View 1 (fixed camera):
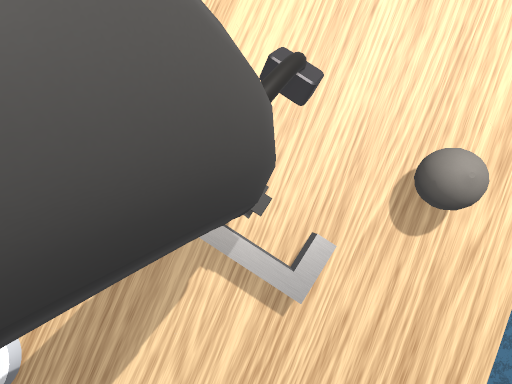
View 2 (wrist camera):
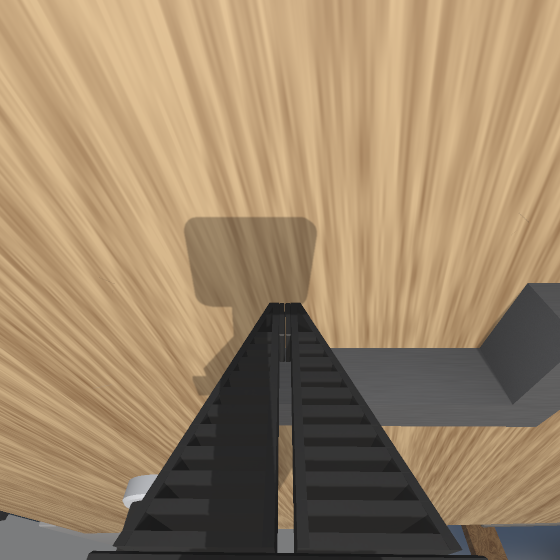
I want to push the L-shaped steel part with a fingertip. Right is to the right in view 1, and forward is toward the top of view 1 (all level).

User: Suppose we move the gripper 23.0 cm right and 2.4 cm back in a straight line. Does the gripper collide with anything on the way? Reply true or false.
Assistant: true
